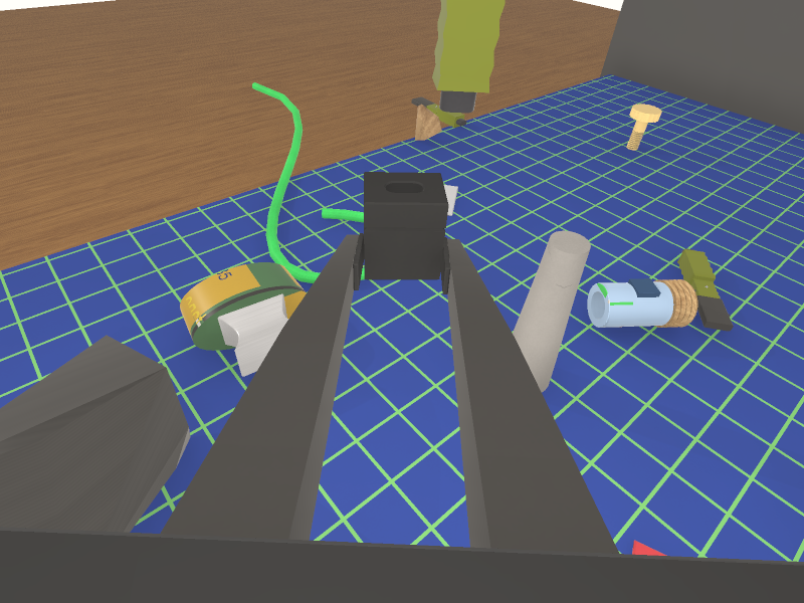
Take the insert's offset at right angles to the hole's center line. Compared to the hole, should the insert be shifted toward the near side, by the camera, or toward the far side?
Toward the near side, 13 mm.
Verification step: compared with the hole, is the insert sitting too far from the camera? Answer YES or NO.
YES
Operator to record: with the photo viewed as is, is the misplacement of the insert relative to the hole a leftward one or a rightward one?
Rightward
